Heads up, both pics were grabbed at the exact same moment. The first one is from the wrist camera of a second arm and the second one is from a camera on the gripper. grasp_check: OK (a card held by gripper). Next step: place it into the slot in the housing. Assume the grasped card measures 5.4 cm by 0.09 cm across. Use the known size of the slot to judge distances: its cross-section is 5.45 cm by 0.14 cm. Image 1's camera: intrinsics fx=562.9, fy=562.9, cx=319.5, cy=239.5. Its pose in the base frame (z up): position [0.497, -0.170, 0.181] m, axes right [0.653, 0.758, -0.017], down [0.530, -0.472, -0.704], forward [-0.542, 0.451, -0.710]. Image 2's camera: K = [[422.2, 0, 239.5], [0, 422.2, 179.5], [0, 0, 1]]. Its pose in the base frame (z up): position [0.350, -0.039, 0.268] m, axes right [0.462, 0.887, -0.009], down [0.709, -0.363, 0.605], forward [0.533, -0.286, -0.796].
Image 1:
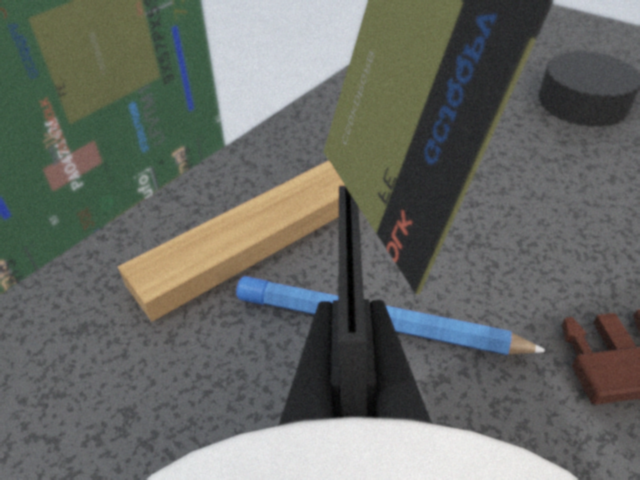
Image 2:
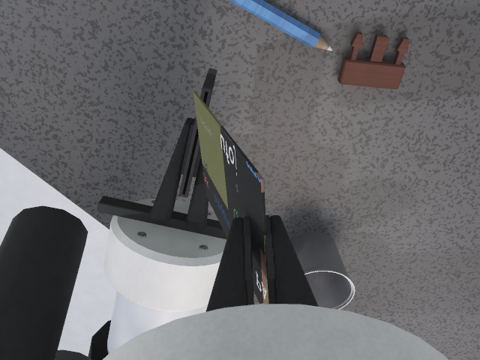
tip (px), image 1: (362, 211)
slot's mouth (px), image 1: (349, 246)
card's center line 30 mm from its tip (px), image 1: (411, 73)
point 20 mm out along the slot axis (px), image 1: (347, 160)
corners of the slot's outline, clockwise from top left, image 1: (345, 189), (350, 189), (356, 329), (347, 329)
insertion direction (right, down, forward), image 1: [0.05, 0.84, 0.54]
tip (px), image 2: (200, 146)
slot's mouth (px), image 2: (194, 145)
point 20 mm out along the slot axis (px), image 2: (190, 161)
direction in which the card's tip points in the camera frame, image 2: [-0.31, -0.45, 0.84]
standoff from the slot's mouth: 7 mm
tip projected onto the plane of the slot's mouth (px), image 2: (202, 141)
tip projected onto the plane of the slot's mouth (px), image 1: (363, 238)
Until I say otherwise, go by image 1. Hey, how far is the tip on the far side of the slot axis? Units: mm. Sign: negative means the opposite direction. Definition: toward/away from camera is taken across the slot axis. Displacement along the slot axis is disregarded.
3
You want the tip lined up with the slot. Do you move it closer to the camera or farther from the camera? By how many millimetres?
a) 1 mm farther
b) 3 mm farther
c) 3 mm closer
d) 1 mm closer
c
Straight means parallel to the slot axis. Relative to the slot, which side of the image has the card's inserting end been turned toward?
Left
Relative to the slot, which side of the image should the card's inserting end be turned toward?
Right
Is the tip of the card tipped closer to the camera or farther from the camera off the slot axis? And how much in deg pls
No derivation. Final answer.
closer, 1 degree
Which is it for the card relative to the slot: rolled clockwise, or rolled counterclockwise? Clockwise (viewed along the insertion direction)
counterclockwise
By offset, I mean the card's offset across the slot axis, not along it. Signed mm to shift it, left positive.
3 mm
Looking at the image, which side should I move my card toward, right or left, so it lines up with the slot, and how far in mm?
Left, 3 mm
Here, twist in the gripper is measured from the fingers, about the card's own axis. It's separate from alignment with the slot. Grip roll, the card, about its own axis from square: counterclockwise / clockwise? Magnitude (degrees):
0 degrees
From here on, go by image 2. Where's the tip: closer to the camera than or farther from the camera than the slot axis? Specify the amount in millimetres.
closer, 3 mm
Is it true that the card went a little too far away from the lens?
No
